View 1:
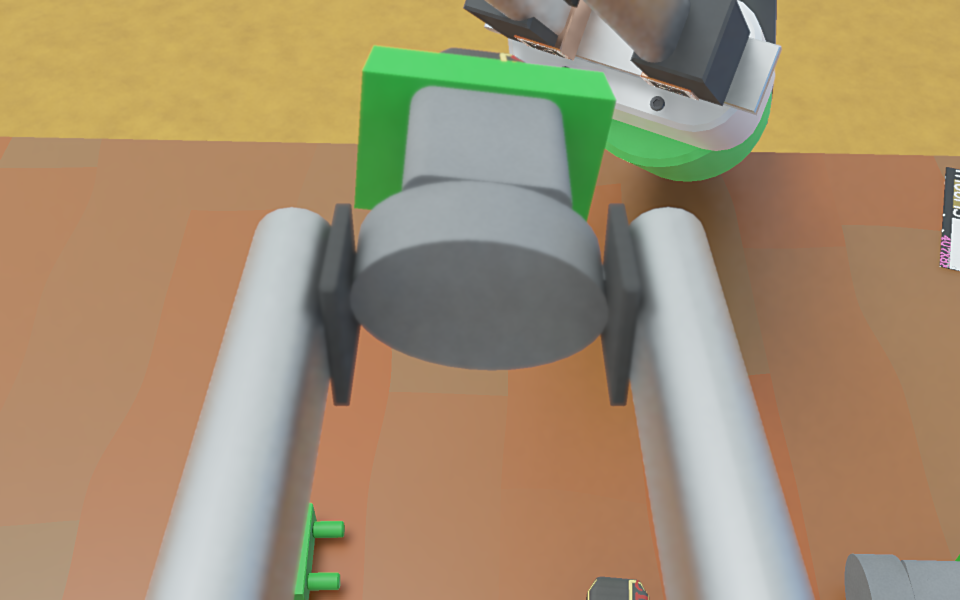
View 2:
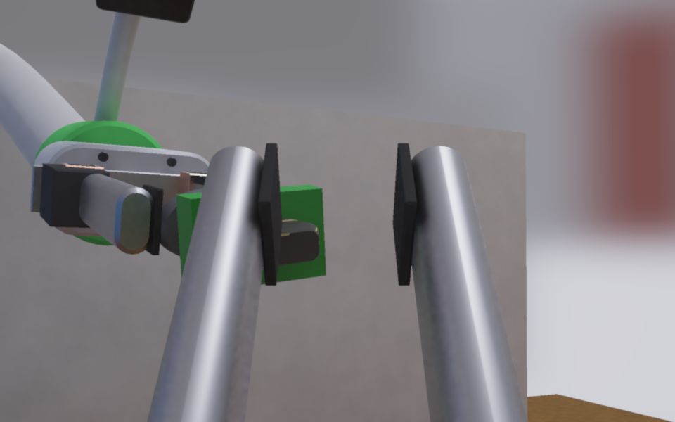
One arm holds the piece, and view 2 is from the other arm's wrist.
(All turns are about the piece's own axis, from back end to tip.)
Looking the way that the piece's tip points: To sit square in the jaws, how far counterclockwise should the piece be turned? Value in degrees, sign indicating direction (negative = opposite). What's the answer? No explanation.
+7

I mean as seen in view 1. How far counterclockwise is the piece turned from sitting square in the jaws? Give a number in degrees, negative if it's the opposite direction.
-7

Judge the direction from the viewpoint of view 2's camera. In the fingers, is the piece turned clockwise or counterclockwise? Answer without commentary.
Counterclockwise

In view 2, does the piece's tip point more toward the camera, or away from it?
Toward
